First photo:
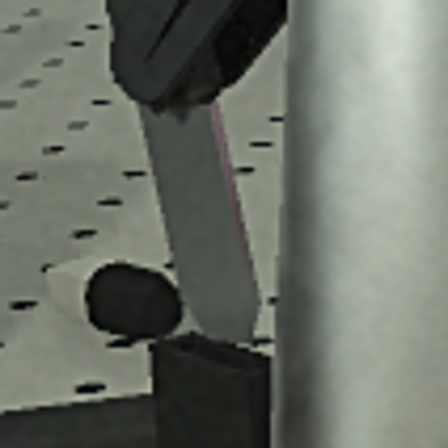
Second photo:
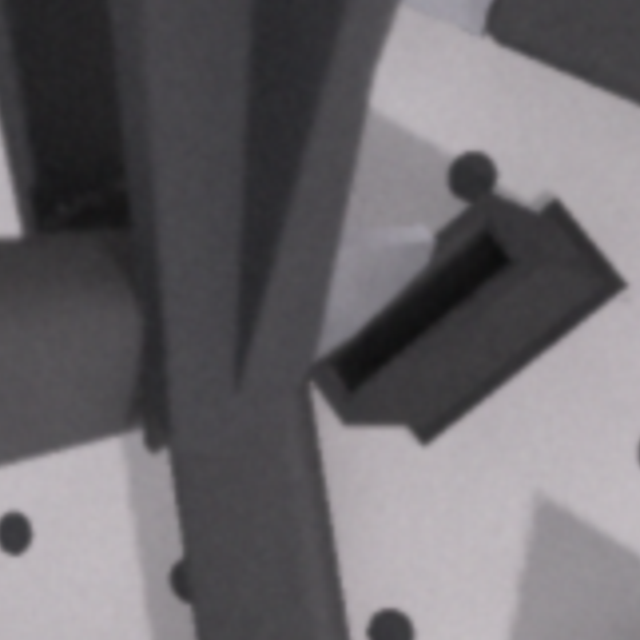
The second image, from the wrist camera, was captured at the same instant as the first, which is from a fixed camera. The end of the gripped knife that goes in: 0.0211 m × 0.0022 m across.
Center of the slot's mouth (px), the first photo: (219, 353)
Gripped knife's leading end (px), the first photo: (229, 341)
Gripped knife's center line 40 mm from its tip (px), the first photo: (183, 132)
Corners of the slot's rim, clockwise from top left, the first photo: (169, 343), (191, 337), (271, 363), (249, 370)
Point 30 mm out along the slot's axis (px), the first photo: (207, 195)
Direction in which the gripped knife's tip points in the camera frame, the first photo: [0.20, 0.95, 0.23]
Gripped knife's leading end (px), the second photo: (389, 294)
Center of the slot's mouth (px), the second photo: (413, 311)
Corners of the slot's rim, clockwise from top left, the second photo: (322, 359), (482, 224), (510, 260), (348, 394)
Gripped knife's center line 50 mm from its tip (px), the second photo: (170, 331)
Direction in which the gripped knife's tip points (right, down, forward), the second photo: [0.49, -0.12, 0.86]
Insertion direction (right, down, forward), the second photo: [0.47, 0.01, 0.88]
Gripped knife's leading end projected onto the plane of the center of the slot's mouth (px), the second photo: (393, 295)
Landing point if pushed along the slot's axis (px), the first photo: (230, 348)
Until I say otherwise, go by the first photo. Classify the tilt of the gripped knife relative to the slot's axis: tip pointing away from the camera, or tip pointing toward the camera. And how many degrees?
Toward, 2.0°
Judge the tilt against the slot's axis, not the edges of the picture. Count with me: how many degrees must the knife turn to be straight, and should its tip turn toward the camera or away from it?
2.0 degrees, away from the camera.
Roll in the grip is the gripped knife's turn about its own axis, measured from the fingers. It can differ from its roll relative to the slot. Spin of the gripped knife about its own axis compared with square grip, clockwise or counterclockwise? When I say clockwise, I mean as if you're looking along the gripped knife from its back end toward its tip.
Clockwise
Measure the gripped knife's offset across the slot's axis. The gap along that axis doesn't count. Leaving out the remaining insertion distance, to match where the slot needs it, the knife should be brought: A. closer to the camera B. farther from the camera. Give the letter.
A
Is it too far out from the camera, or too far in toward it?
Too far out from the camera, 2.3 mm.
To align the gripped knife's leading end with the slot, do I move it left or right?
Left
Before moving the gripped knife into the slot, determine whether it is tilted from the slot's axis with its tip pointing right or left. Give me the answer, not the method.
Right
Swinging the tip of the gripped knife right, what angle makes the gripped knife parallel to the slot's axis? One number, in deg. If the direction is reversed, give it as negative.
-7.6
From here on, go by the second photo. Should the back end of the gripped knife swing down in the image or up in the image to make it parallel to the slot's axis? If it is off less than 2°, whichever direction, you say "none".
Up
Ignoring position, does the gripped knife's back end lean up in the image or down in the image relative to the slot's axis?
Down
